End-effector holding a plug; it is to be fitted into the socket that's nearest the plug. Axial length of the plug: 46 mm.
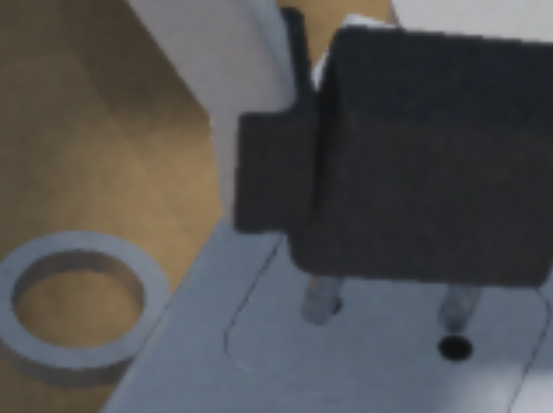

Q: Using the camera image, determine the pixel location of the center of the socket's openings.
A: (389, 325)

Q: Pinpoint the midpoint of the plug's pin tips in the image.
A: (383, 318)

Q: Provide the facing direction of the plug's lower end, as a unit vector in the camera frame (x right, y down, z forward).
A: [-0.21, 0.57, 0.80]

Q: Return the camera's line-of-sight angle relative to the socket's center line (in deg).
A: 42°

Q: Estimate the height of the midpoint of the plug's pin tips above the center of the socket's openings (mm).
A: 1.8 mm

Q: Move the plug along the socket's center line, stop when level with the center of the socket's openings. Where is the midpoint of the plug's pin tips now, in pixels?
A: (382, 327)

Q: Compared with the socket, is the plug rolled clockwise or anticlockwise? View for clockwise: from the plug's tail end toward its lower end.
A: anticlockwise

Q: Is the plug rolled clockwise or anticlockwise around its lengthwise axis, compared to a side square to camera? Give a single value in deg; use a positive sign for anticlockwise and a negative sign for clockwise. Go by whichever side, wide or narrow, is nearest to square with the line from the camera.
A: 24

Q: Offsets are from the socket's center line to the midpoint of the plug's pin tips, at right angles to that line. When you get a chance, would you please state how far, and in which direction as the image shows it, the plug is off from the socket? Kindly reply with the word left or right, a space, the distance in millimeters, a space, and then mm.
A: left 0.9 mm

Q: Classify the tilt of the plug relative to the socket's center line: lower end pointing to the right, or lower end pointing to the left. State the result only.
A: left

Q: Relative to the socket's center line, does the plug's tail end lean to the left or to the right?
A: right

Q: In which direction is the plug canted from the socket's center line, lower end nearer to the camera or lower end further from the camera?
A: further

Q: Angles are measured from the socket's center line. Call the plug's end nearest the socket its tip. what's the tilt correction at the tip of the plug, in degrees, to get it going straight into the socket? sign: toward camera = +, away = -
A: +2°

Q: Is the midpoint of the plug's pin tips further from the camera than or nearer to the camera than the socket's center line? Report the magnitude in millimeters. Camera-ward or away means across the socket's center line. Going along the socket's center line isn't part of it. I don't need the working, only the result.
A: nearer, 0.5 mm

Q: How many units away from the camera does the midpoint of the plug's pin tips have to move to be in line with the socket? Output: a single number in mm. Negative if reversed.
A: 0.5
